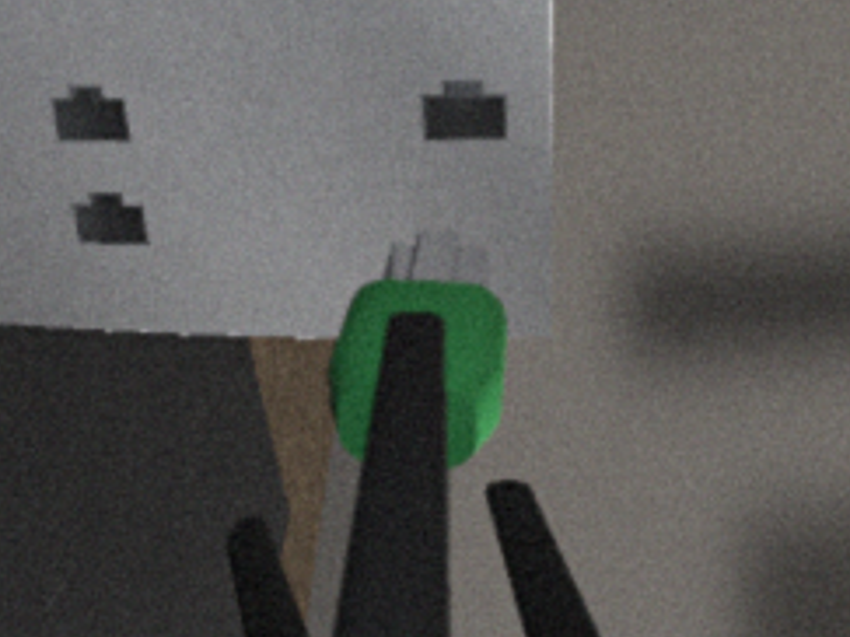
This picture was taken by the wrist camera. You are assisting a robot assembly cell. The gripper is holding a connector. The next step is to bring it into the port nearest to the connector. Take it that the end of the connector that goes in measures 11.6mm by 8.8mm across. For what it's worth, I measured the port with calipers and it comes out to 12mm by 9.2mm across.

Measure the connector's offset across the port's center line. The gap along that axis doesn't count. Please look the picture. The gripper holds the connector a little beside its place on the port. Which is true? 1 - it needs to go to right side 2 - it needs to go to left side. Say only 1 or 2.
1

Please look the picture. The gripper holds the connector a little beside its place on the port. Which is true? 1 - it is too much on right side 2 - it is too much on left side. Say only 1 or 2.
2

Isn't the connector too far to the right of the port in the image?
No

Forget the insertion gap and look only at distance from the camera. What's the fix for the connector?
Move it toward the camera.

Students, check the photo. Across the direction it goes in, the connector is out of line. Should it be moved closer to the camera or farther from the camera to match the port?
Closer

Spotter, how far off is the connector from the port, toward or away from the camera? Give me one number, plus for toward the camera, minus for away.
-4.8 mm

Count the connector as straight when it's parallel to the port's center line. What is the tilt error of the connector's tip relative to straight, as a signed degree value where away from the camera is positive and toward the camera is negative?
+6°
